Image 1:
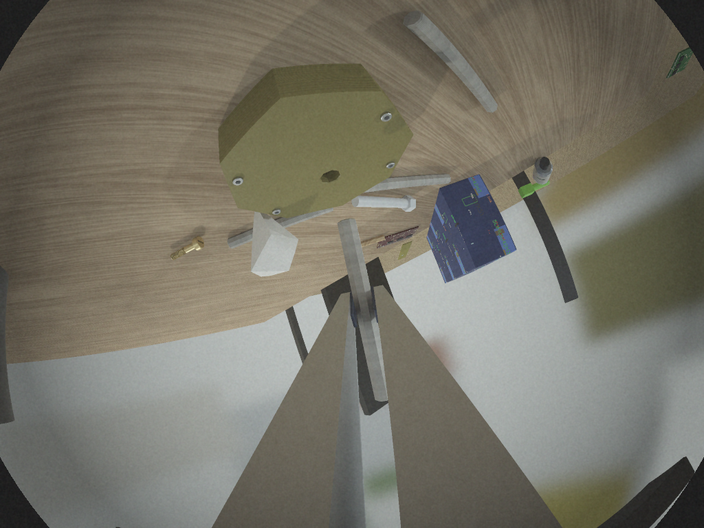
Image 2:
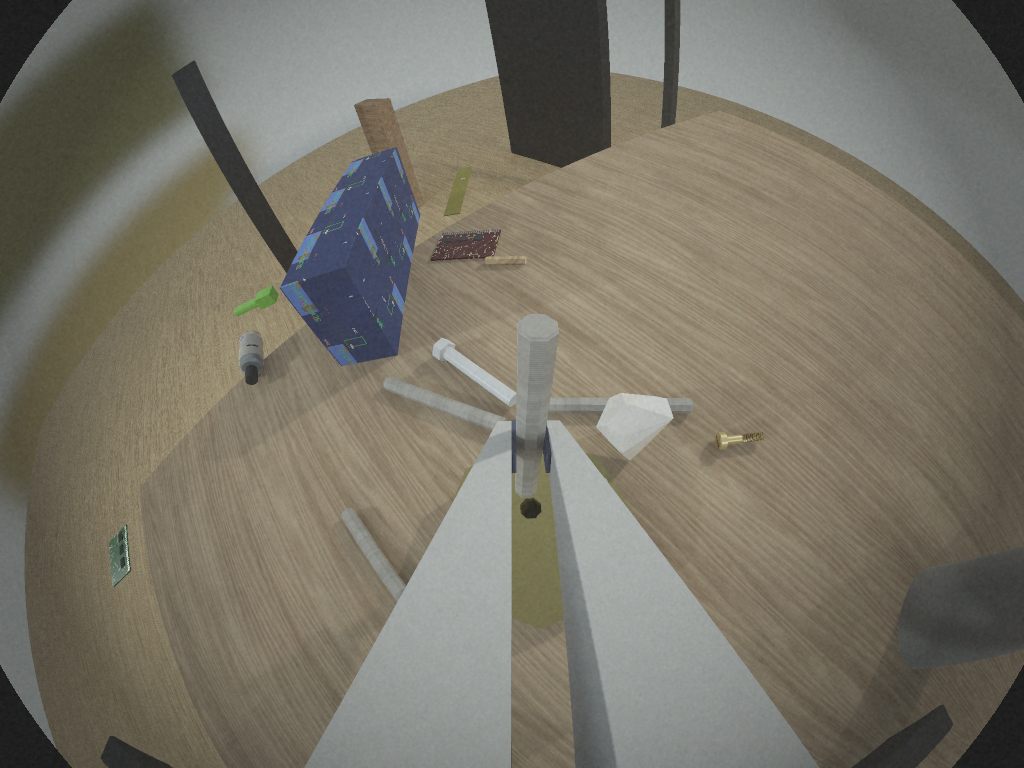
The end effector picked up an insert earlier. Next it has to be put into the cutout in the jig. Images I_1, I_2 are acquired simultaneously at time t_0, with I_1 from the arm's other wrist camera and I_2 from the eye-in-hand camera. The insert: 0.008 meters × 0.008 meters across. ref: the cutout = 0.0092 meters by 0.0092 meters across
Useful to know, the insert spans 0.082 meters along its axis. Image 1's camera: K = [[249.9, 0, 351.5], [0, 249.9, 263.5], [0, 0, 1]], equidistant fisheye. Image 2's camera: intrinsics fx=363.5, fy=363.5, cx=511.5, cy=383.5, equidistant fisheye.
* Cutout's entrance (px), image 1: [330, 177]
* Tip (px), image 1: [346, 220]
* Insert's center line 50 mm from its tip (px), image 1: [370, 332]
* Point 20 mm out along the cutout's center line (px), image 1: [343, 213]
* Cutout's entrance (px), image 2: [530, 508]
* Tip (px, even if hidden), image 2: [525, 488]
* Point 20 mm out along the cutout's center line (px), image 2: [525, 497]
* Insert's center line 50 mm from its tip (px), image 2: [531, 416]
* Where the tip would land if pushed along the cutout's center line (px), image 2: [530, 502]
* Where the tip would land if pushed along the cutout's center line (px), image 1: [331, 180]
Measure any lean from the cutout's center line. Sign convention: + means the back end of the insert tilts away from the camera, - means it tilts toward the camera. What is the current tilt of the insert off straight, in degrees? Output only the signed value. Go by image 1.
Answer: +7
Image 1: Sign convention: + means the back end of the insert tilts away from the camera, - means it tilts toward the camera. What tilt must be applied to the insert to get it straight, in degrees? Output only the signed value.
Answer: -7
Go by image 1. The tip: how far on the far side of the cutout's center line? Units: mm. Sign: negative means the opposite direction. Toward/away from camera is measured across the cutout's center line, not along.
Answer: 3
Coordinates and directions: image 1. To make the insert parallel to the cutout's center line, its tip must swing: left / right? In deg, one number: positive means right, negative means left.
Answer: -8
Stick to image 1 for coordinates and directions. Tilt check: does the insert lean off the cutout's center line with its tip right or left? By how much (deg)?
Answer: Right, 8°
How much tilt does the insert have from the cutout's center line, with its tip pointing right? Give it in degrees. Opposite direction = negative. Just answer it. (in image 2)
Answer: -8
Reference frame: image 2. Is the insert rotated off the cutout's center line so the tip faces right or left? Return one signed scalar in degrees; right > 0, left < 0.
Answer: -8
